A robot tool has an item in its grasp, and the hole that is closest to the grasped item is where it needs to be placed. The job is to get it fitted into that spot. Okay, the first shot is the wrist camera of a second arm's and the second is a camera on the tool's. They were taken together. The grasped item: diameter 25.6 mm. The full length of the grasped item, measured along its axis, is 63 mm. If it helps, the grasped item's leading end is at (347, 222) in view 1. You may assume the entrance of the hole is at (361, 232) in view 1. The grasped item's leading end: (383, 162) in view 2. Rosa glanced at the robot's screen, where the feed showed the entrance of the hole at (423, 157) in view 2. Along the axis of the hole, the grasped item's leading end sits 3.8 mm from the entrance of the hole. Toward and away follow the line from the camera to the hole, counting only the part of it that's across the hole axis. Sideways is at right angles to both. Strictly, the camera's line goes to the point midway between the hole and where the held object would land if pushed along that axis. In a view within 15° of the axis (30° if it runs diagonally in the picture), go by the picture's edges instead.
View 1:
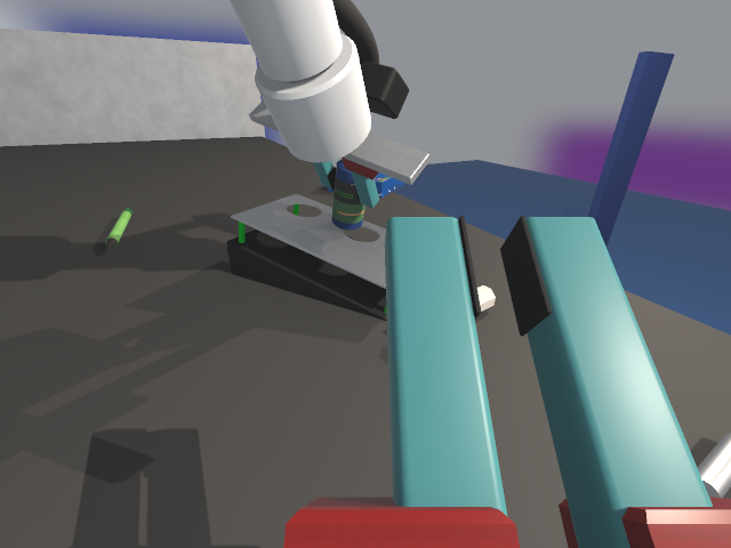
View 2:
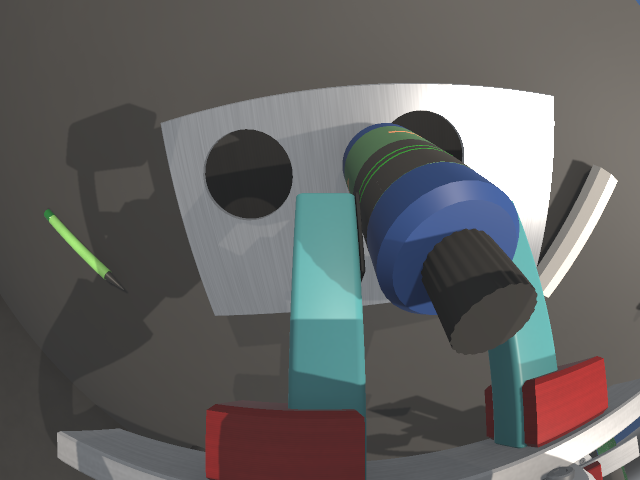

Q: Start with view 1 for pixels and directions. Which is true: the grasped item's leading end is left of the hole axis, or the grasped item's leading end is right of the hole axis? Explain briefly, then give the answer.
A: Leading end at (347, 222), hole at (361, 232)
Gap along the axis ≈ 3.8 mm
Pushed straight in, it lands at (346, 226)
Its miss has a component of 15.9 px left
Scale that way ≈ 1.21 px/mm
Offset = 15.9 / 1.21 = 13.1 mm
Answer: Left

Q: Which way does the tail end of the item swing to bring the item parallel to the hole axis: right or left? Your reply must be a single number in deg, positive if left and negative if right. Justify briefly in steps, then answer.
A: Leading end at (347, 222)
30 mm back along its center line: (351, 189)
If it were straight, that would be at (352, 188)
The difference has a component of 1.3 px left
At about 1.29 px/mm, that's 1.3 / 1.29 = 1.0 mm
Its tail end leans asin(1.0 / 30) = 2° that way, so its leading end points right
Answer: -2

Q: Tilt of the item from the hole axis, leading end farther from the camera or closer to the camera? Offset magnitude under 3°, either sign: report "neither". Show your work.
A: If it were straight, the item would be seen about 66° from end-on
It's seen about 57° from end-on
Its tail end leans 66 - 57 = 9° closer to the camera, so its leading end points farther from the camera
Answer: Farther

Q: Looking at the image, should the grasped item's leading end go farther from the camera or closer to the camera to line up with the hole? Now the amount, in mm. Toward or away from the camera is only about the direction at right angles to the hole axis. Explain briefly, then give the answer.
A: View 1: leading end at (347, 222), hole at (361, 232)
View 2: leading end at (383, 162), hole at (423, 157)
Let g be the gap along the axis, d the offset away from view 1's camera, and s the offset to the right in view 1
s ≈ -13.2 mm
In view 1 it looks 5.8 mm out along the axis: 0.9 g + 0.43 d + 0.01 s = 5.8
In view 2 it looks -10.8 mm out along the axis: 0.36 g - 0.71 d + 0.6 s = -10.8
Solving: g = 3.7 mm, d = 6.0 mm
Answer: Closer, 6.0 mm

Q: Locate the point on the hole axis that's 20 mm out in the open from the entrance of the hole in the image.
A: (365, 210)

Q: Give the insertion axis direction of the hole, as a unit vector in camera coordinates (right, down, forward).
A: [-0.18, 0.83, 0.53]

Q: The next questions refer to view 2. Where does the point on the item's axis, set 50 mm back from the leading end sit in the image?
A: (455, 259)

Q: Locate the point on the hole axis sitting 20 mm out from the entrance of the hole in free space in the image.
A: (448, 167)

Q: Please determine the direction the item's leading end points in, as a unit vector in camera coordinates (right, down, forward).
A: [-0.04, -0.53, 0.85]

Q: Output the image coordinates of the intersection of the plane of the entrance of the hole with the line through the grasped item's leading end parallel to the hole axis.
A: (380, 161)

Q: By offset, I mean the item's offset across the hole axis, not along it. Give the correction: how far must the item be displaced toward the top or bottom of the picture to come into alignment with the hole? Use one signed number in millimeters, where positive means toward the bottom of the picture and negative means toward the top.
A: -7.7 mm

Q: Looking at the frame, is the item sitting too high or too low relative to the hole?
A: Too low
